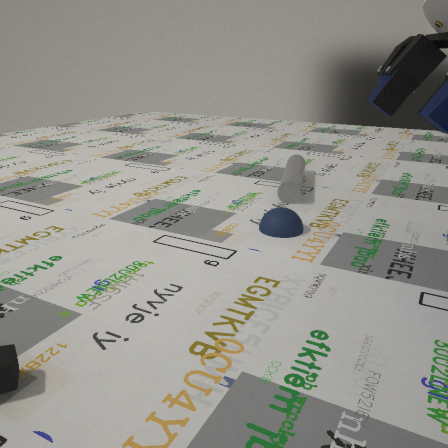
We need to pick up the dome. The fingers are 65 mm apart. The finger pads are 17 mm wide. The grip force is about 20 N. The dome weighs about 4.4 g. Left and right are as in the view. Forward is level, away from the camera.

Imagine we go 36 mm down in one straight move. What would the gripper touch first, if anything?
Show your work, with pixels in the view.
Path of the gripper's tip: (402, 115) to (393, 173)
Height above the table: 78 mm to 42 mm
Nothing is in the way.
Answer: Nothing
